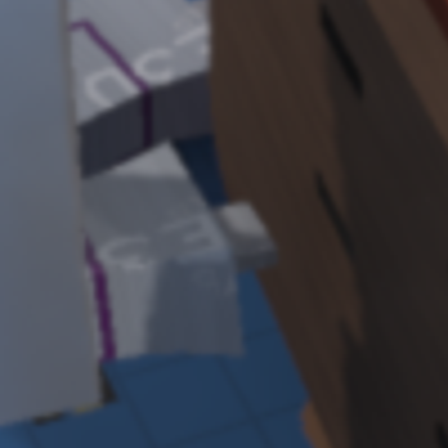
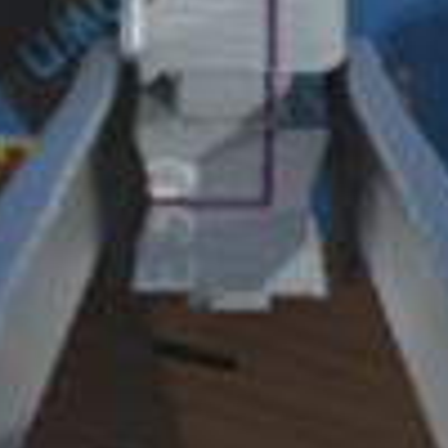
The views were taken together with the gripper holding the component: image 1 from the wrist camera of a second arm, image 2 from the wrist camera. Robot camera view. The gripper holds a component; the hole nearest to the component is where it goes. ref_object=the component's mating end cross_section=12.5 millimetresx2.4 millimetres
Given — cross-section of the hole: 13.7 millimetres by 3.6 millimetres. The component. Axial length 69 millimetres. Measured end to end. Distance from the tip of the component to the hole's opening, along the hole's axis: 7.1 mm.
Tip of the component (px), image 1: [261, 233]
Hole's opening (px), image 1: [334, 215]
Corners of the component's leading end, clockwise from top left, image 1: [246, 202], [275, 246], [277, 264], [248, 220]
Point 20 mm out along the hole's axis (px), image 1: [160, 252]
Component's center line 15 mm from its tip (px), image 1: [132, 259]
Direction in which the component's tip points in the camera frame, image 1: [0.96, -0.20, 0.21]
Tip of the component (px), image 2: [228, 303]
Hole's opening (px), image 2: [194, 356]
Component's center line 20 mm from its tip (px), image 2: [230, 187]
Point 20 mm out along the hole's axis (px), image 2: [194, 241]
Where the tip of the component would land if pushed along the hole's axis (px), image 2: [228, 343]
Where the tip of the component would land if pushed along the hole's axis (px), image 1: [322, 220]
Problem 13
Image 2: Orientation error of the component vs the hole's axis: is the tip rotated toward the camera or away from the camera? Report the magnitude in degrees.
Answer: 0°
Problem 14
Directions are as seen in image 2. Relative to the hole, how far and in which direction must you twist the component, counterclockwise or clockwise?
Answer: Twist it 18° clockwise.
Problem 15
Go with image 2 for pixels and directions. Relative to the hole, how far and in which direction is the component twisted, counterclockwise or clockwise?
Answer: It's twisted 18° counterclockwise.
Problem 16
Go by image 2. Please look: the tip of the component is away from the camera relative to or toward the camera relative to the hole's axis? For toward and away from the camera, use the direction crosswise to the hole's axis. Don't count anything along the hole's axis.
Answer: Away
